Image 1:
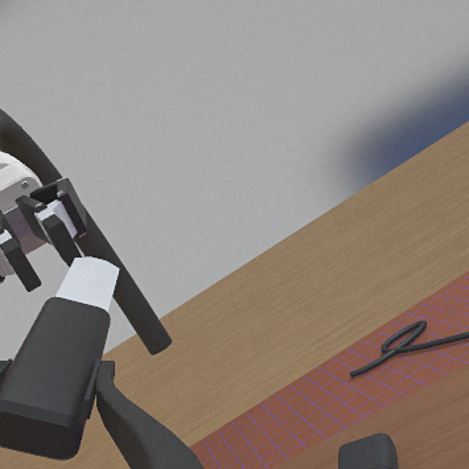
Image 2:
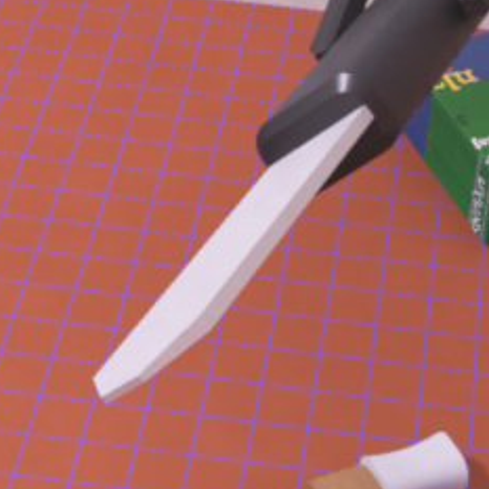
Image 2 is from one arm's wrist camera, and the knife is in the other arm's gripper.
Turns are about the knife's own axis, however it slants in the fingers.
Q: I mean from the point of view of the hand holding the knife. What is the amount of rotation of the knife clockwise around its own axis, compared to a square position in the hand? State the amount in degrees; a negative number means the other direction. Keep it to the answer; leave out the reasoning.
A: 14
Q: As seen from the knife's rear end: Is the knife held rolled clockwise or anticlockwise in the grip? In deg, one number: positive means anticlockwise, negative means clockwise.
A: -14
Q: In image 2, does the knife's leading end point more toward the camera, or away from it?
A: toward
